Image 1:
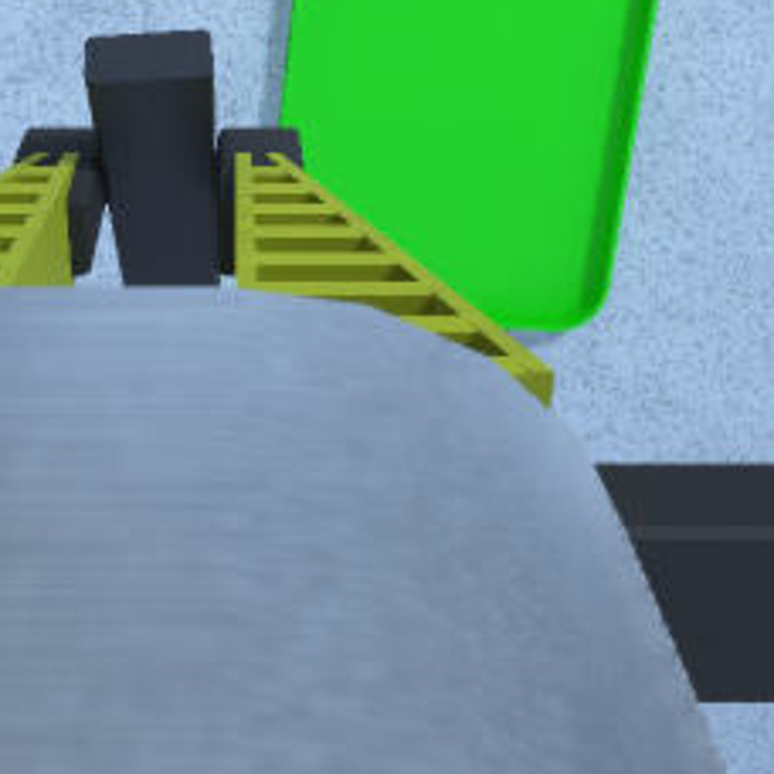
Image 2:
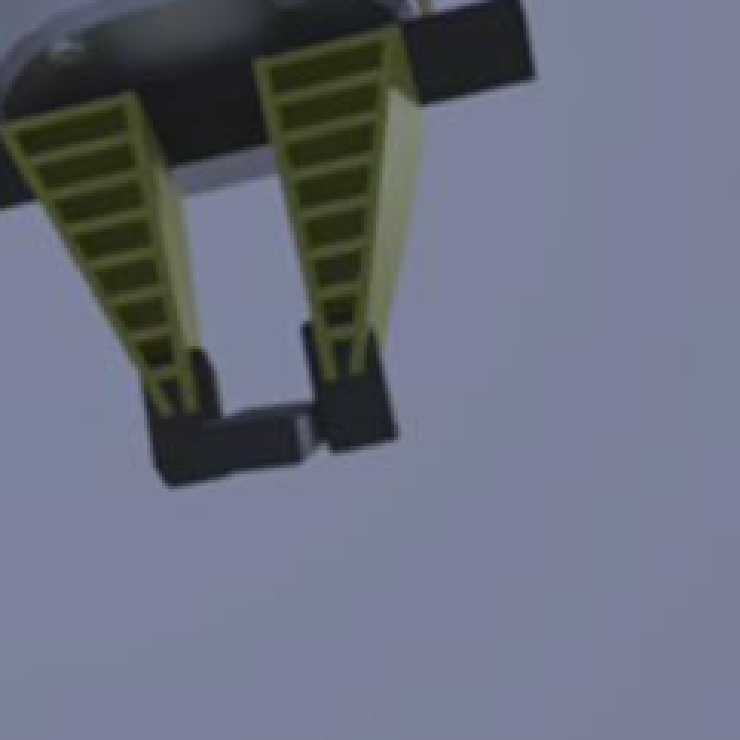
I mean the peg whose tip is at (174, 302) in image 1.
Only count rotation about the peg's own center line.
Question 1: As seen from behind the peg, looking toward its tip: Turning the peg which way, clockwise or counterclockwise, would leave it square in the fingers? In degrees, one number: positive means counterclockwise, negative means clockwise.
-5
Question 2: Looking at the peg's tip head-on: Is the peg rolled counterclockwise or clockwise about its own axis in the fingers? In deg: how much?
Clockwise, 5 degrees
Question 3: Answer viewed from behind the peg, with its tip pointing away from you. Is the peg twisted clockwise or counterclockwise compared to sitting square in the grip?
Counterclockwise
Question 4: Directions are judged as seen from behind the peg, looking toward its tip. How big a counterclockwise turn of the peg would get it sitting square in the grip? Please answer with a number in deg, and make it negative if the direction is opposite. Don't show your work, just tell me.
-5
